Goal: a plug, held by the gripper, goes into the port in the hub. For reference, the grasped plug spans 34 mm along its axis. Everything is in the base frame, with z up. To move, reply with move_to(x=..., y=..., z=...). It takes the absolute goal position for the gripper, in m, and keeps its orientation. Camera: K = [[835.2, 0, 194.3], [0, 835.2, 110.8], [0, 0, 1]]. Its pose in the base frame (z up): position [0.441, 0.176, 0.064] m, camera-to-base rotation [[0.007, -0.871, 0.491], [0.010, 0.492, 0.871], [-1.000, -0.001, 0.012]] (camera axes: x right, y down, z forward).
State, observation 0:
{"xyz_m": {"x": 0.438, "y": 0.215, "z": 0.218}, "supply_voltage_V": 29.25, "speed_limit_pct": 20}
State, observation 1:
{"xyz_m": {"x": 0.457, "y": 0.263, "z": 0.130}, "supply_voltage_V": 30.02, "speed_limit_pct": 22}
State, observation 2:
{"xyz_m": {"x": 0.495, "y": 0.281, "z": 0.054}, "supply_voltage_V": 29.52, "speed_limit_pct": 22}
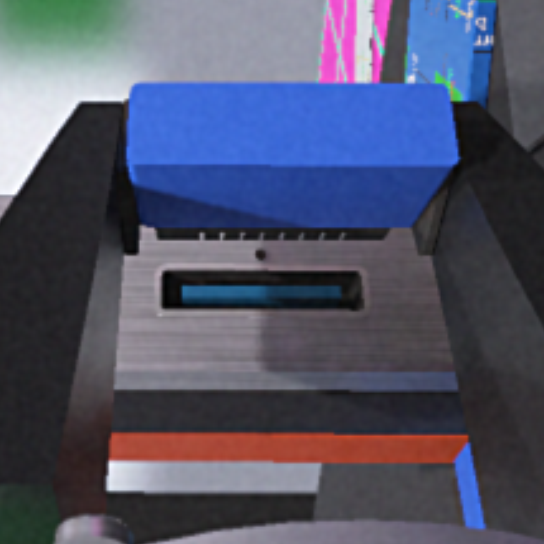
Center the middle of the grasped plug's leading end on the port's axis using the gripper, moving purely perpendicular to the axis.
move_to(x=0.492, y=0.281, z=0.054)
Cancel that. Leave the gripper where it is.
move_to(x=0.495, y=0.281, z=0.054)
